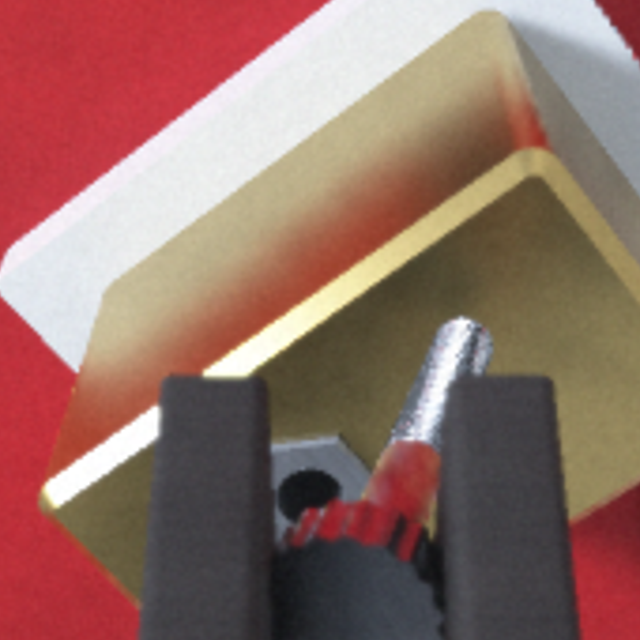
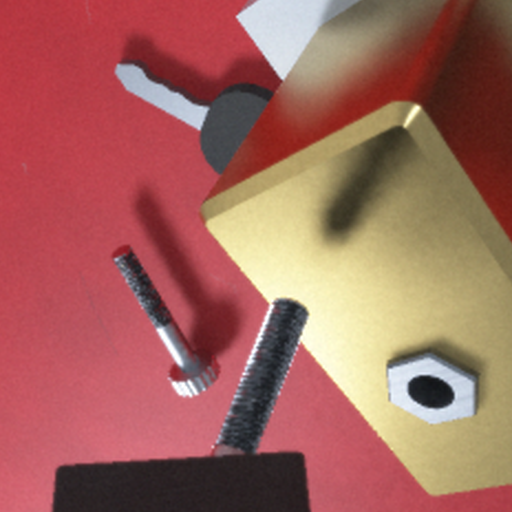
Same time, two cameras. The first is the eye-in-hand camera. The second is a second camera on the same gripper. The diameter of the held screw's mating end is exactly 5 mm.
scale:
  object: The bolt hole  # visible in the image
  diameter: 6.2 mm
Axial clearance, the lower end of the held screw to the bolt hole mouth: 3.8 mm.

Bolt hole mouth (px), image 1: (310, 498)
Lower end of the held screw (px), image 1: (464, 344)
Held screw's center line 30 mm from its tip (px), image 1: (381, 541)
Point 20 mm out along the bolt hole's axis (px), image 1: (306, 634)
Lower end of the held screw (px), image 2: (291, 308)
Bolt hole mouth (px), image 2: (430, 392)
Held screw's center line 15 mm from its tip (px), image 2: (249, 414)
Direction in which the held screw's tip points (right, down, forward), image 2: [0.36, -0.87, 0.34]
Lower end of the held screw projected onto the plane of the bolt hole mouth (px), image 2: (301, 287)
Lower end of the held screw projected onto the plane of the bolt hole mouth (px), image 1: (461, 324)
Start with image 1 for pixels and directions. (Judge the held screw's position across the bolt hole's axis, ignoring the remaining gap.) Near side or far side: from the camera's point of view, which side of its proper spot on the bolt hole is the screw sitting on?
Near side
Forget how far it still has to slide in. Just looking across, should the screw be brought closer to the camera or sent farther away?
farther away
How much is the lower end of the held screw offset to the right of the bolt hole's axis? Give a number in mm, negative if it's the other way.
14
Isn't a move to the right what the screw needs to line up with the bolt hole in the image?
No
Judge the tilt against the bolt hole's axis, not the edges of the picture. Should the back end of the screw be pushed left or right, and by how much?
Right, 14.7°
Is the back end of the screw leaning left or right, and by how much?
Left, 14.7°
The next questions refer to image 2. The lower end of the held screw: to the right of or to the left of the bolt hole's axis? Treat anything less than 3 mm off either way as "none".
Left
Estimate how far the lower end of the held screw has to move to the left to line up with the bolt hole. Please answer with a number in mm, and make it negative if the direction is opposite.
-20
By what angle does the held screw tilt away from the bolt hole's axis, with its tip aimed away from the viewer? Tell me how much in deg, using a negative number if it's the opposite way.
-14.3
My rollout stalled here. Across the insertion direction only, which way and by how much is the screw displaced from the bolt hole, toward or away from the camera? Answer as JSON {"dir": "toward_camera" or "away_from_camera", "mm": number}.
{"dir": "toward_camera", "mm": 9}
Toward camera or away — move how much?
9 mm away from the camera.
